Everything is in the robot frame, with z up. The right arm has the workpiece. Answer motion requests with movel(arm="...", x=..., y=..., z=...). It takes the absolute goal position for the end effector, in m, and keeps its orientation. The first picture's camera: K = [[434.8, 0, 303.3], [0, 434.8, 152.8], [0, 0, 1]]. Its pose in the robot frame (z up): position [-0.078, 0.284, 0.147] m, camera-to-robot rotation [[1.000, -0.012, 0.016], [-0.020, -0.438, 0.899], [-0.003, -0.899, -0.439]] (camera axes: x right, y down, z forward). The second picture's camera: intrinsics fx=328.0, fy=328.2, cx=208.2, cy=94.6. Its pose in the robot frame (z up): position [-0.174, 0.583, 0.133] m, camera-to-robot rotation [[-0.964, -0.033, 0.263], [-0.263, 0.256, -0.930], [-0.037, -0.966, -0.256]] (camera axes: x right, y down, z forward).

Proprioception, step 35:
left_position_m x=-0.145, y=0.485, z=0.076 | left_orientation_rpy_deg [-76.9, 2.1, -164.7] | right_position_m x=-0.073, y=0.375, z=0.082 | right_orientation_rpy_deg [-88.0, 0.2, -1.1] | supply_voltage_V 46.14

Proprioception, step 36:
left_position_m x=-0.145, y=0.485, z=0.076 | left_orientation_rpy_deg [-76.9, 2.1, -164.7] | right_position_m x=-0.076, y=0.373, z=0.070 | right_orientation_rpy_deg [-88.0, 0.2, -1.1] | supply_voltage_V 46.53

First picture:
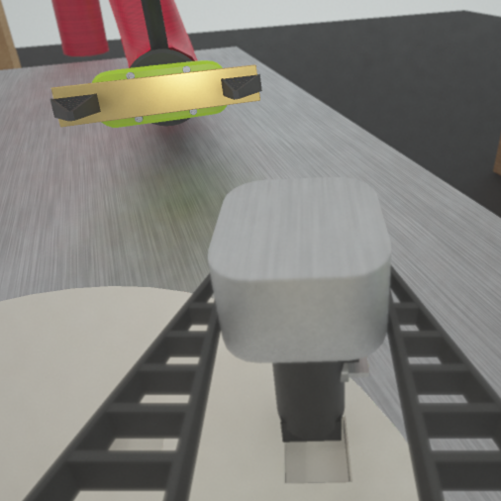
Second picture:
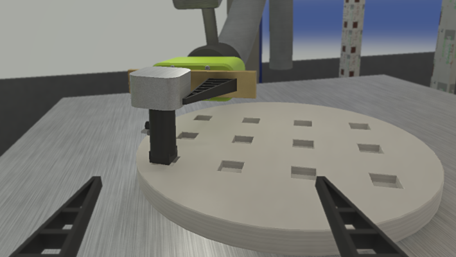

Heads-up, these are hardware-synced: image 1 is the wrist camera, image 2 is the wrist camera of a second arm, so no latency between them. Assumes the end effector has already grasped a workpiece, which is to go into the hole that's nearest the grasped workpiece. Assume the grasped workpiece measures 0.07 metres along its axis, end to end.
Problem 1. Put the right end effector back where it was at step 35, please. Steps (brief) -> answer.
Now at x=-0.076, y=0.373, z=0.070
Move by x=0.003, y=0.002, z=0.012
x: -0.076 + 0.003 = -0.073
y: 0.373 + 0.002 = 0.375
z: 0.070 + 0.012 = 0.082
=> movel(arm="right", x=-0.073, y=0.375, z=0.082)
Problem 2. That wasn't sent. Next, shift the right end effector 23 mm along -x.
movel(arm="right", x=-0.099, y=0.373, z=0.070)
